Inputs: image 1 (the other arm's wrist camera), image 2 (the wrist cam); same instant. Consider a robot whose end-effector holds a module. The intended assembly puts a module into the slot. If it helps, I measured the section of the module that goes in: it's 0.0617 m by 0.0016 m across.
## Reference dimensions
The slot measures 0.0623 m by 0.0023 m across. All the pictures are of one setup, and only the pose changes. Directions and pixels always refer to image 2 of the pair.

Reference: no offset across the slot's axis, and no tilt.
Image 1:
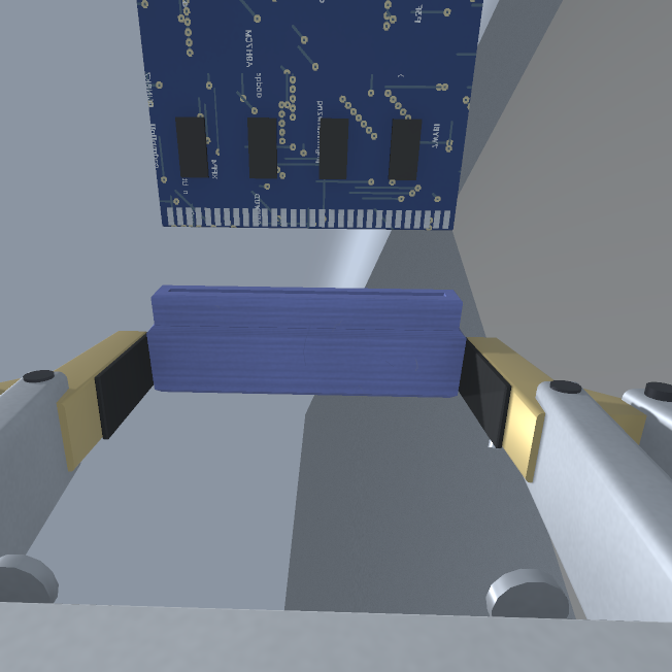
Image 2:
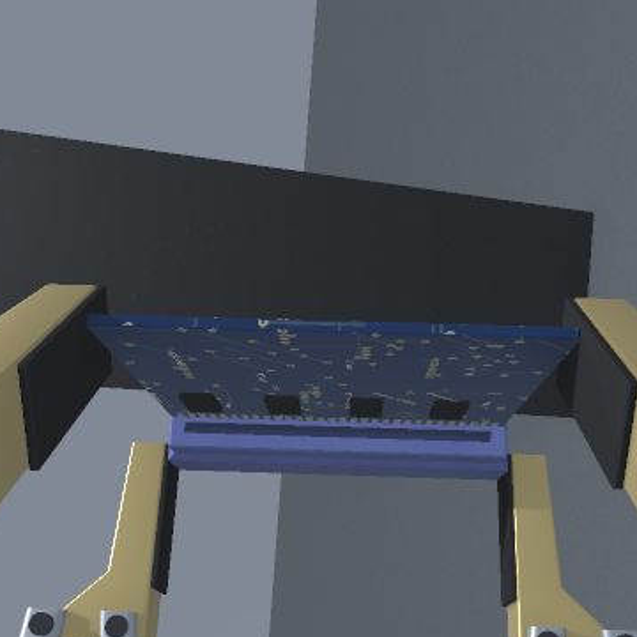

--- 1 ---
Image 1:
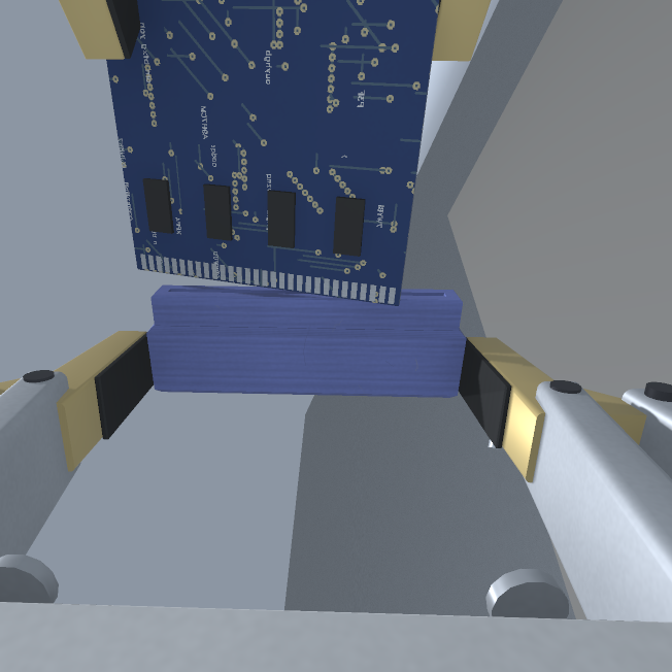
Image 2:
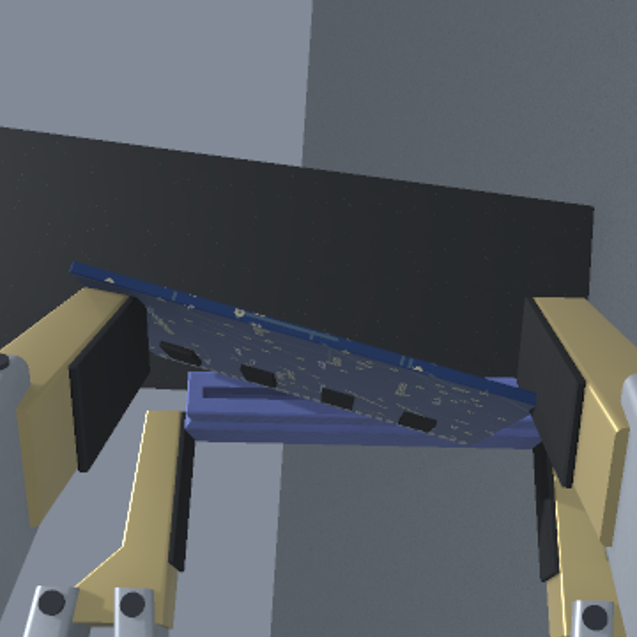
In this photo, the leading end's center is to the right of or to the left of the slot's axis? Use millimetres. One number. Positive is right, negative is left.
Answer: -10
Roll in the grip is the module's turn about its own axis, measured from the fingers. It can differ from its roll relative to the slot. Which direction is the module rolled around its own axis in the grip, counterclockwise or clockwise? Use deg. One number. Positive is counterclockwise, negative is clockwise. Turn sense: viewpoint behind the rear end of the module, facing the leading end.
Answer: -14
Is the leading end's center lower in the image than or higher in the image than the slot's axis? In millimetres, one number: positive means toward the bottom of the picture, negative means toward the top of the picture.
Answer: 0
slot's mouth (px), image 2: (365, 395)
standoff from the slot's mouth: 2 mm

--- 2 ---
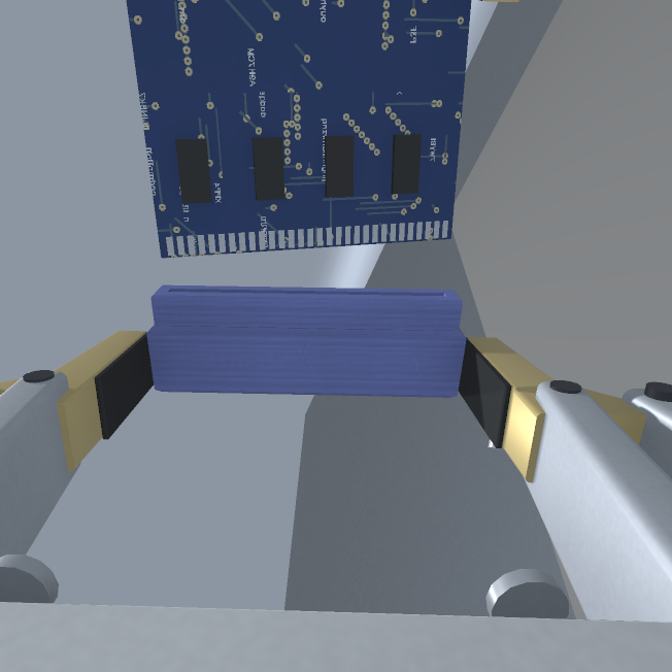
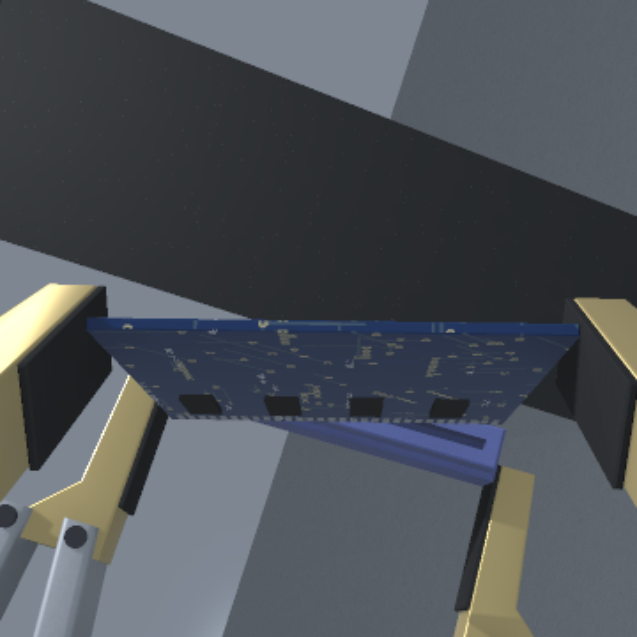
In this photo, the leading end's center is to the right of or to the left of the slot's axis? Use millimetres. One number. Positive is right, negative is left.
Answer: 0
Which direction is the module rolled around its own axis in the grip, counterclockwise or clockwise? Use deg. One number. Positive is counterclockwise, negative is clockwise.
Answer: 1
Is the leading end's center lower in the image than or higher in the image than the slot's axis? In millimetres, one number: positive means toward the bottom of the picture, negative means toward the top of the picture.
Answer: 5
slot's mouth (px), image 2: (334, 402)
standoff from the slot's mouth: 11 mm

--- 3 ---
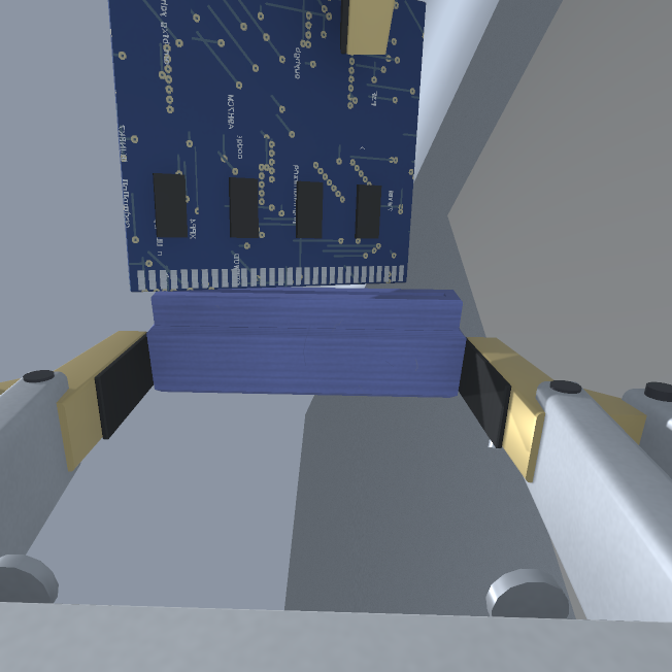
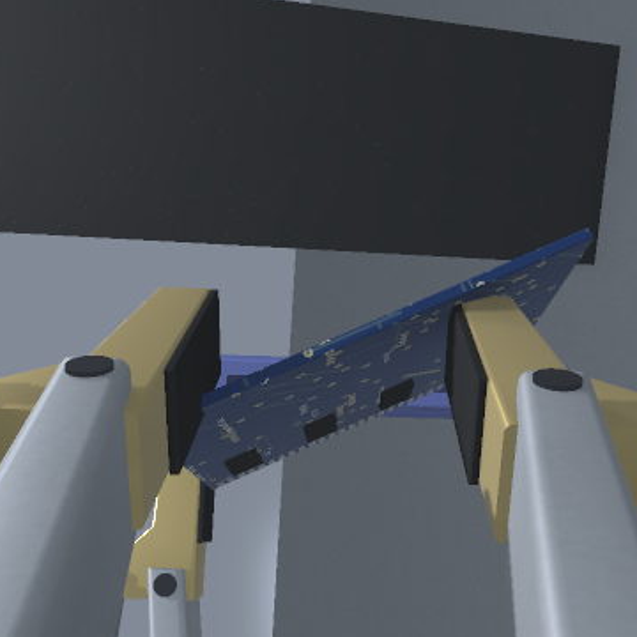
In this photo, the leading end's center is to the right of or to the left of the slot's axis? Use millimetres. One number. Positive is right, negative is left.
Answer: -5
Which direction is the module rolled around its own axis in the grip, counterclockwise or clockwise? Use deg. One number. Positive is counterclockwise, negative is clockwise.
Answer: 26
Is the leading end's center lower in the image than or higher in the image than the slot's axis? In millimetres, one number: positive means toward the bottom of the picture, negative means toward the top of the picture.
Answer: 6
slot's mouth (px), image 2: (389, 385)
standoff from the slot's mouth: 3 mm
